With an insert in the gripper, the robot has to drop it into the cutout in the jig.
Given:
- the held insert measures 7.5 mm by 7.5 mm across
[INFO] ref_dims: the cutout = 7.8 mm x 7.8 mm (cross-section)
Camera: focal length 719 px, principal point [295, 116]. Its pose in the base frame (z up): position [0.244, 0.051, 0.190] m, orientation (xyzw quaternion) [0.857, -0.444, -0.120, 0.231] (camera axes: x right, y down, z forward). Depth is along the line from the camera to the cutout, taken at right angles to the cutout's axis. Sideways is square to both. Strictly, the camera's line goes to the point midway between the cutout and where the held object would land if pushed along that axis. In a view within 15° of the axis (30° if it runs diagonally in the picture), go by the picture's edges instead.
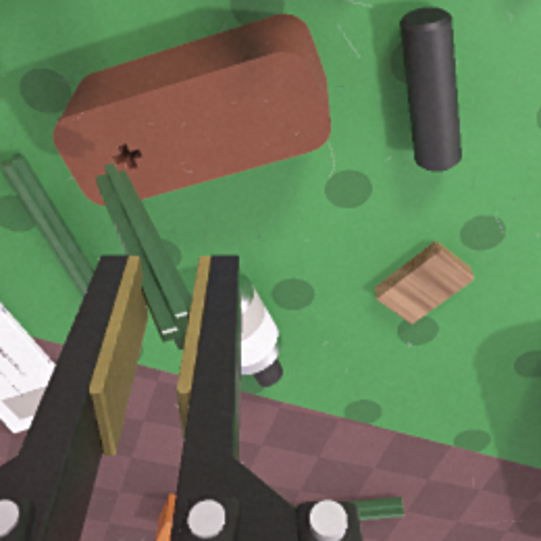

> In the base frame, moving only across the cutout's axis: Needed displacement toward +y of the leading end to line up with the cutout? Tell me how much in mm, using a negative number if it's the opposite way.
-3
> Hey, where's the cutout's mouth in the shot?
[127, 157]
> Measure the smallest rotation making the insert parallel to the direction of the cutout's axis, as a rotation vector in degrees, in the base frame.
[-14, -21, 0]
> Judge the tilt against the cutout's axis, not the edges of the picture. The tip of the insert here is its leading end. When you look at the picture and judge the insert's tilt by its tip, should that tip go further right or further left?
The tip should go further right.
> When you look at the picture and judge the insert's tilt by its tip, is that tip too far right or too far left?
The tip is too far left.
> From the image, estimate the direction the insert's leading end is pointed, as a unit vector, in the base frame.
[-0.36, 0.24, -0.90]
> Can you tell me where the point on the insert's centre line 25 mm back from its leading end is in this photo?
[131, 220]
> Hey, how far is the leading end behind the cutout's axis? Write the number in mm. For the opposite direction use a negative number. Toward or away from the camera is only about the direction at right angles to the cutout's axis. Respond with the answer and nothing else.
-2
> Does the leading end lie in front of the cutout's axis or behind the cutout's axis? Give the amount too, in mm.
in front, 2 mm
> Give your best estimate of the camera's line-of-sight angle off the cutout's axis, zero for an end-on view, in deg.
36°
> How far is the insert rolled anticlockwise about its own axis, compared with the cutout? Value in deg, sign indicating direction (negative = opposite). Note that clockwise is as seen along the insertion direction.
-19
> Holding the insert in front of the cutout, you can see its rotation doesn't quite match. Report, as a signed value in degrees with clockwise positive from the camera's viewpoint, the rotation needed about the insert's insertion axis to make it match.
-19 degrees
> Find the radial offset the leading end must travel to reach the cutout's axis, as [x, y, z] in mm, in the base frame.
[-1.8, -2.7, 0.0]
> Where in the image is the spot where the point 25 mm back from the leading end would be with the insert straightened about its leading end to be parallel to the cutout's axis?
[86, 240]
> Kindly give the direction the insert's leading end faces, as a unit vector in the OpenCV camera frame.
[-0.40, -0.32, 0.86]
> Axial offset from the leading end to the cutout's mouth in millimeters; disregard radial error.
13 mm
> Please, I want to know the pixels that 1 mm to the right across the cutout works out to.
3.7
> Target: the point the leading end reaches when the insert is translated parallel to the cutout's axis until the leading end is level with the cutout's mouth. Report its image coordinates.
[121, 148]
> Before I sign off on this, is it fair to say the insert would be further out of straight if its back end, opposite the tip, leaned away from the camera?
No
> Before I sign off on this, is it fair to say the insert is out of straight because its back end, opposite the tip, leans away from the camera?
No
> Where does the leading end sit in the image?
[110, 176]
